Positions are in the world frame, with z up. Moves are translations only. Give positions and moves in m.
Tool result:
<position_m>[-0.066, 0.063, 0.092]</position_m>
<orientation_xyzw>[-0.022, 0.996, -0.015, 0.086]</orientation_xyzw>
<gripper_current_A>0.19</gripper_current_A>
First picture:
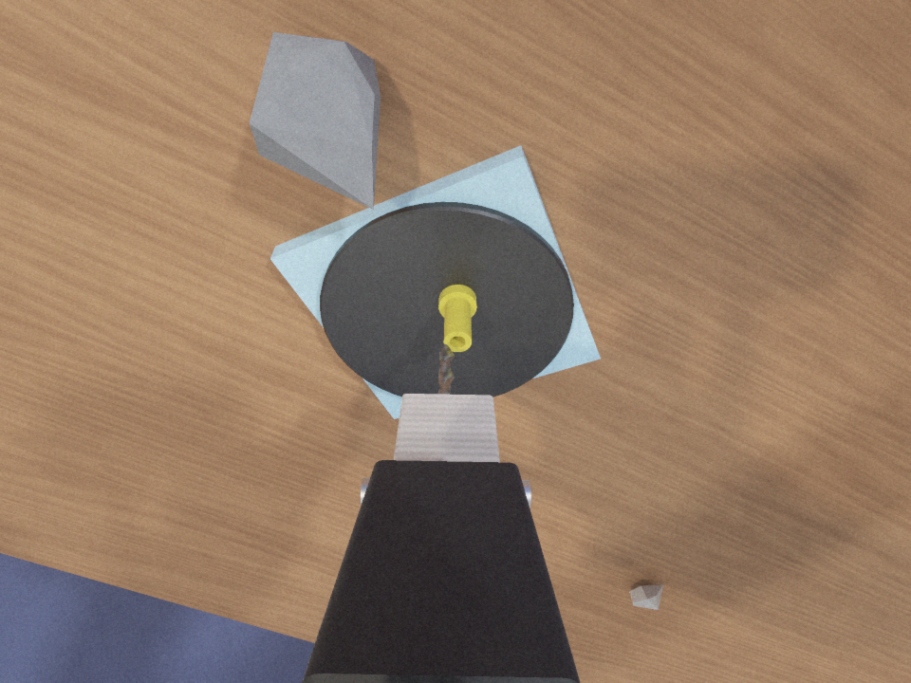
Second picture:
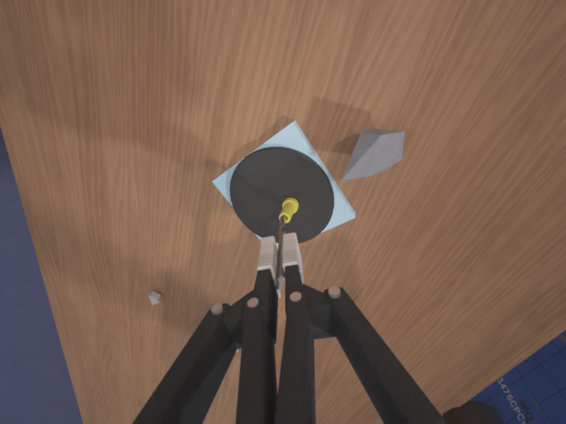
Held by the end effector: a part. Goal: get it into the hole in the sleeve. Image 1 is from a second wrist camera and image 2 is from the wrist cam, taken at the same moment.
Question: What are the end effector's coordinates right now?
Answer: [-0.066, 0.063, 0.092]
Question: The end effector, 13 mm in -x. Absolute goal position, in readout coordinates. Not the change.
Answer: [-0.079, 0.063, 0.092]
